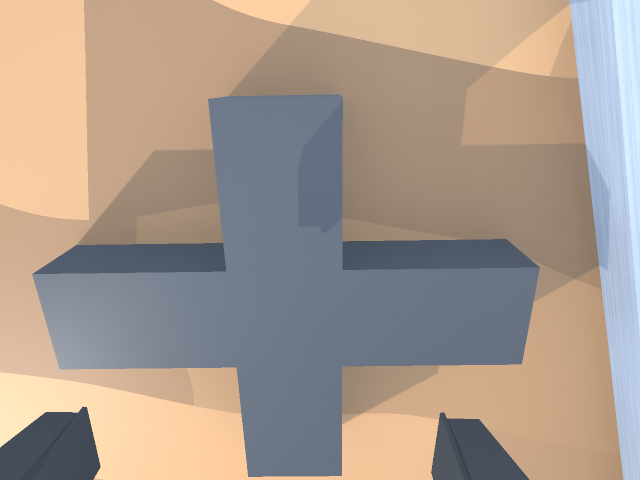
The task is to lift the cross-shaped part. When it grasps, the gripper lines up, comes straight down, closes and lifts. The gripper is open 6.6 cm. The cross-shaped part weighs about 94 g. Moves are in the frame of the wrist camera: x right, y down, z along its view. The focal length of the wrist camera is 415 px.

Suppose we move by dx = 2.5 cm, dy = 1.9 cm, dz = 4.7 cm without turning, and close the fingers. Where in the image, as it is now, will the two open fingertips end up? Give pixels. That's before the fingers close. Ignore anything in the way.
(260, 424) and (475, 427)

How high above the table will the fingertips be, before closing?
0.9 cm

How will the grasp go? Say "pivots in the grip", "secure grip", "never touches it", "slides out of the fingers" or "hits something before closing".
hits something before closing

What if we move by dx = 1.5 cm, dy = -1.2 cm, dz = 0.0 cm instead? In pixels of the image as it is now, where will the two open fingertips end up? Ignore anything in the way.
(170, 375) and (510, 381)
